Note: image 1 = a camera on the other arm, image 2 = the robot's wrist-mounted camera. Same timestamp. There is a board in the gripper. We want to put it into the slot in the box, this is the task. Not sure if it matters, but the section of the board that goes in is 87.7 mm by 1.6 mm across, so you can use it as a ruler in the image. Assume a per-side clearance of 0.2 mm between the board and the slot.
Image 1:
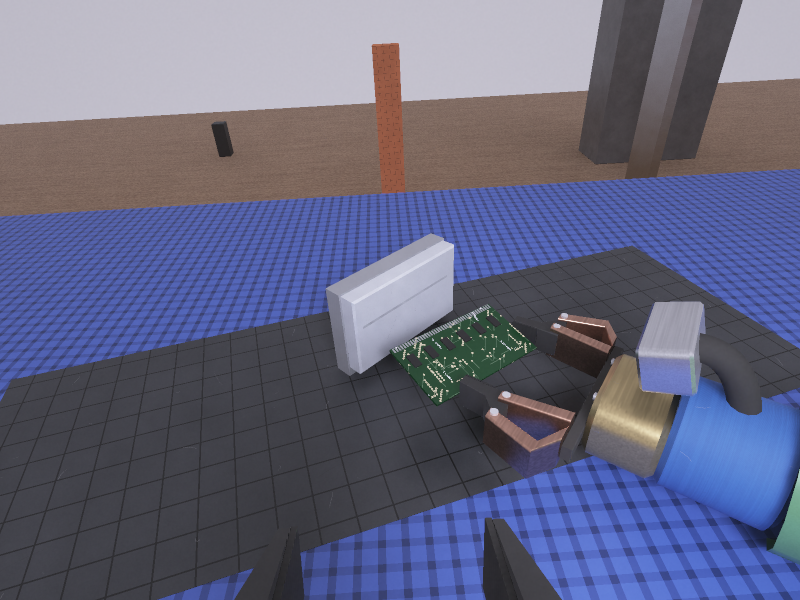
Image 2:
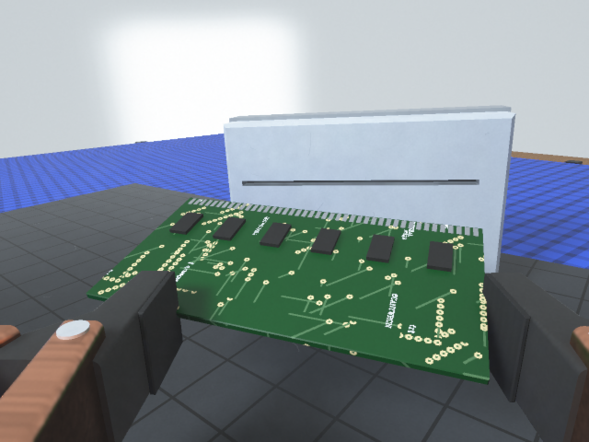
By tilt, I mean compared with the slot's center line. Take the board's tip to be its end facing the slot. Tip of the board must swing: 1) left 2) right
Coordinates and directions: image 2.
1
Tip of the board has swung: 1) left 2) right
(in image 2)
2
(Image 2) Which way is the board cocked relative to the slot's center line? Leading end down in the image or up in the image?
Up
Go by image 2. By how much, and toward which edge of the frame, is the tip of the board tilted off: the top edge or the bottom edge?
15° toward the top edge
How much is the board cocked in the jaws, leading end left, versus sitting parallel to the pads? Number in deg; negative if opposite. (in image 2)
-17
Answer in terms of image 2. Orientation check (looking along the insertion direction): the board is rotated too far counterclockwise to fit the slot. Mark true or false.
False
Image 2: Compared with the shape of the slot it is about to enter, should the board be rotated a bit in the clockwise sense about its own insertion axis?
No
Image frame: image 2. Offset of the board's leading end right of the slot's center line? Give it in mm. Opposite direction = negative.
-7
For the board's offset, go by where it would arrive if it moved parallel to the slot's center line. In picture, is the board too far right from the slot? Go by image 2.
No
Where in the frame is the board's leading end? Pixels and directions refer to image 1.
(442, 325)
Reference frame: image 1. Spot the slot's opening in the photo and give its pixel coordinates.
(407, 300)
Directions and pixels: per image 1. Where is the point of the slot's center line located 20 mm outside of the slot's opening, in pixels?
(428, 310)
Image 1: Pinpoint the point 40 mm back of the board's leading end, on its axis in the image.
(482, 366)
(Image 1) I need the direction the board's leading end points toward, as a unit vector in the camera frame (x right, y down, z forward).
[-0.59, -0.61, 0.53]
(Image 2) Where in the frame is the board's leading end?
(319, 213)
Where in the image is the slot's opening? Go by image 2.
(353, 182)
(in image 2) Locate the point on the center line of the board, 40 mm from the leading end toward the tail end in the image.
(267, 307)
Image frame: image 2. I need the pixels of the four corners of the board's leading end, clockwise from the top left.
(196, 197), (473, 227), (472, 232), (197, 202)
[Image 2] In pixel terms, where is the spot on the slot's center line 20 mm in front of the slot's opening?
(349, 196)
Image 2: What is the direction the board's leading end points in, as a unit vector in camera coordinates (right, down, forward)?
[0.33, -0.53, 0.78]
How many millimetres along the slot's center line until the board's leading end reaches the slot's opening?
39 mm
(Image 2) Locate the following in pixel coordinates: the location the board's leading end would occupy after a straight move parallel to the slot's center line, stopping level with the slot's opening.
(334, 183)
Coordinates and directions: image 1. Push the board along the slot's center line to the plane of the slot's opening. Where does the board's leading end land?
(400, 304)
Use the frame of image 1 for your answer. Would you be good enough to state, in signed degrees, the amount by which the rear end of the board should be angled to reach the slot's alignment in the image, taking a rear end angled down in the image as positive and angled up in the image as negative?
-16°
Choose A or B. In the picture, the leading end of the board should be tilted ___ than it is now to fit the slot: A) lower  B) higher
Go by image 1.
A
